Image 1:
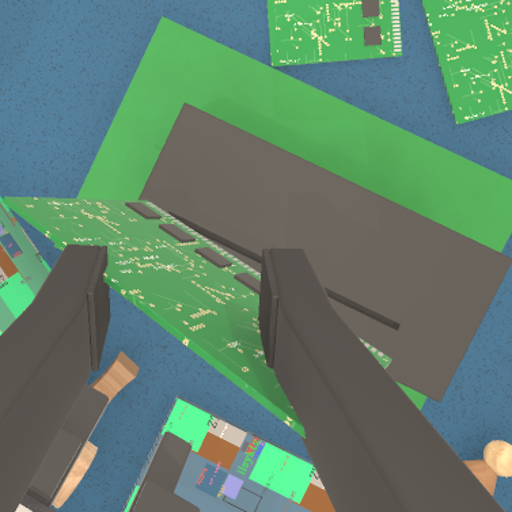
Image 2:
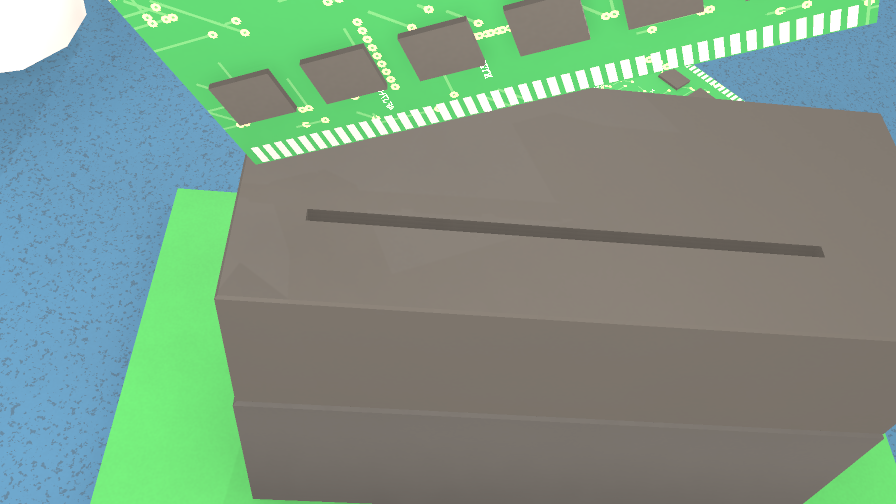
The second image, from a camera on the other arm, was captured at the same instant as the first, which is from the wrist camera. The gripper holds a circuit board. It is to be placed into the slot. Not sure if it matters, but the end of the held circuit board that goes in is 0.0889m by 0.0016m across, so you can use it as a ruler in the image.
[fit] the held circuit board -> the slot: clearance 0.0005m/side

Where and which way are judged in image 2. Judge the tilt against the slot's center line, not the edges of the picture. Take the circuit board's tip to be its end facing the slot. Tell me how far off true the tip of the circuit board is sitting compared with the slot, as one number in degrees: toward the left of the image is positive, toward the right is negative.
-23°
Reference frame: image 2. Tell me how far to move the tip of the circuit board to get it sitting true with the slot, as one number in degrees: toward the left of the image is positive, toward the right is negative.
23°
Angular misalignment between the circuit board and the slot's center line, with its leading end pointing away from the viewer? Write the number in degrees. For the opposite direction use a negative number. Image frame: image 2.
13
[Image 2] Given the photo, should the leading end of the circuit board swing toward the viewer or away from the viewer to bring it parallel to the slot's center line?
toward
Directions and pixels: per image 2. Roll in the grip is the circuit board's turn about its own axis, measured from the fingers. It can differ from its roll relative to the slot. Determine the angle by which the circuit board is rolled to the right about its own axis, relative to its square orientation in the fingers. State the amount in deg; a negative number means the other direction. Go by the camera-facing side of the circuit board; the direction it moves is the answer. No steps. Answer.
-28
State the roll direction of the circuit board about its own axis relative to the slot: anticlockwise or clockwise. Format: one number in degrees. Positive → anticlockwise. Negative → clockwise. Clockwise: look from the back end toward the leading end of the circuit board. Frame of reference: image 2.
-1
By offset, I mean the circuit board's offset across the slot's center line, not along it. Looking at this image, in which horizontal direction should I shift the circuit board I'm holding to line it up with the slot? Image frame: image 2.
To the right.
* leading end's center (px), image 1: (254, 272)
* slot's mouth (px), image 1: (281, 270)
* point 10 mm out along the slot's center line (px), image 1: (284, 277)
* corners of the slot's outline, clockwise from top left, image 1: (172, 212), (397, 322), (393, 329), (169, 219)
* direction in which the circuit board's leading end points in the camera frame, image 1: [0.49, 0.09, 0.86]
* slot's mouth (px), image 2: (572, 233)
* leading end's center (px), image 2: (532, 98)
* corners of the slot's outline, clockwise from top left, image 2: (315, 209), (813, 245), (817, 257), (313, 221)
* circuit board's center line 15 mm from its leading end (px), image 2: (502, 20)
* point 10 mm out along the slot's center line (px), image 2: (586, 195)
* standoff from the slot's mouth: 28.9 mm
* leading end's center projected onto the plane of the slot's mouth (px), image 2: (499, 227)
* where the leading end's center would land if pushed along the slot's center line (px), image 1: (250, 253)
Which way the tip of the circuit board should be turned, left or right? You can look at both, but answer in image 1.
It should be turned to the left.
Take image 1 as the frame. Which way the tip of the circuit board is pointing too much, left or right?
It points too much to the right.
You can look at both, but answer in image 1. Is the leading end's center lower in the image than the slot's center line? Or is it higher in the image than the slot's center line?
higher
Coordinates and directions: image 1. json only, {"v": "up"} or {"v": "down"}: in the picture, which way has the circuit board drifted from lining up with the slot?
{"v": "up"}
